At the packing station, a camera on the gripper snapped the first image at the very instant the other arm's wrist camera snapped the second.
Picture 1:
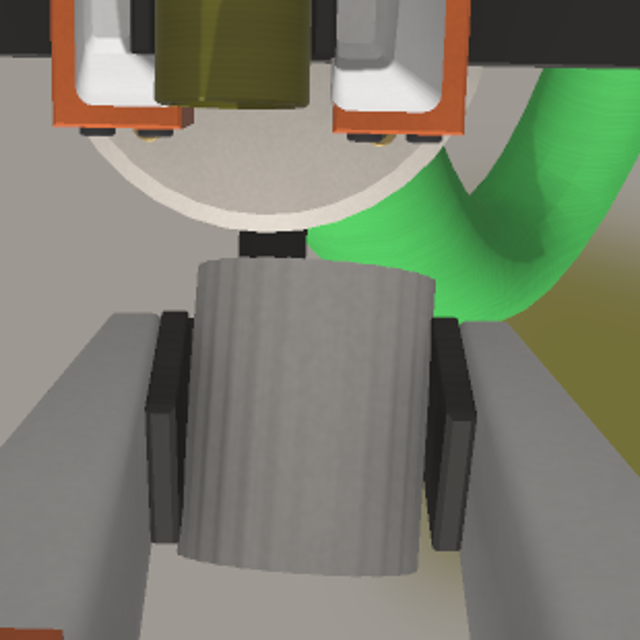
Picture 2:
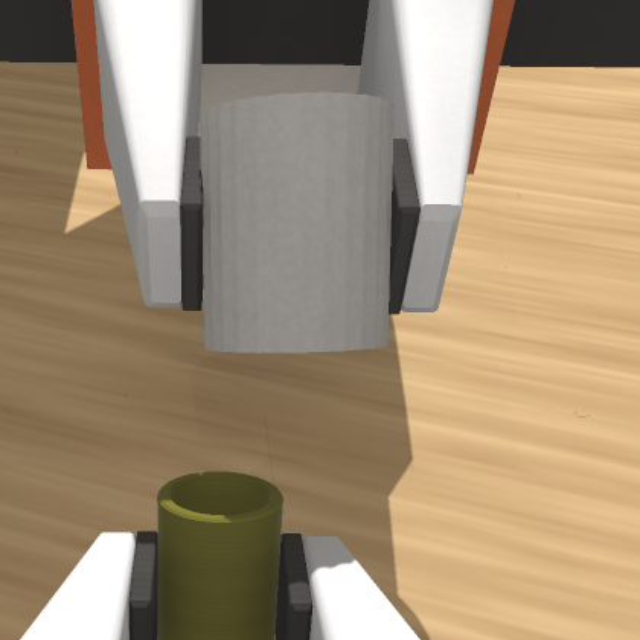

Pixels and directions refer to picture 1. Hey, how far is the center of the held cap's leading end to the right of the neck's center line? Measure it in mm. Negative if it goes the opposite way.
8
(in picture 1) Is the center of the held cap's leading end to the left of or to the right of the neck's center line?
right
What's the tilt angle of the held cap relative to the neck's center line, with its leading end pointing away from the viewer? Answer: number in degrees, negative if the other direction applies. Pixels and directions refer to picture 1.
11
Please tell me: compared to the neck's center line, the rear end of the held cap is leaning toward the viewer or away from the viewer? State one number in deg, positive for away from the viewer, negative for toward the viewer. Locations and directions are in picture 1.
-11
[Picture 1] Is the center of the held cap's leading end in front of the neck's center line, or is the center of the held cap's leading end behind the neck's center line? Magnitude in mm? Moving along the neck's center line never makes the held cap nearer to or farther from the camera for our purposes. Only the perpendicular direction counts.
in front, 9 mm
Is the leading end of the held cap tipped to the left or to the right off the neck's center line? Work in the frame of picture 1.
right
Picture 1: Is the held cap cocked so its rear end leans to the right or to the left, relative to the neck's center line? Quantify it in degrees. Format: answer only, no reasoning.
left, 3 degrees
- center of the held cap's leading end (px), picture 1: [316, 274]
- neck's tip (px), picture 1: [231, 105]
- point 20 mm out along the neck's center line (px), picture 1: [227, 319]
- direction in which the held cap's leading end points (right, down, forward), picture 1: [0.07, -1.00, 0.06]
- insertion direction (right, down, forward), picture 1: [0.02, -0.99, -0.13]
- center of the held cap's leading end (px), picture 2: [295, 346]
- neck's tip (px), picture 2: [220, 494]
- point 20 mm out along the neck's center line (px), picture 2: [225, 317]
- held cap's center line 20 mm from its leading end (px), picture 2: [295, 160]
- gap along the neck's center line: 15 mm
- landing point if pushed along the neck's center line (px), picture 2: [287, 467]
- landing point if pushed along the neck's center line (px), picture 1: [321, 101]
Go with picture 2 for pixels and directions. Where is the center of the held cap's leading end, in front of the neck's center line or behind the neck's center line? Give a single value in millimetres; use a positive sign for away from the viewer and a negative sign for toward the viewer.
9
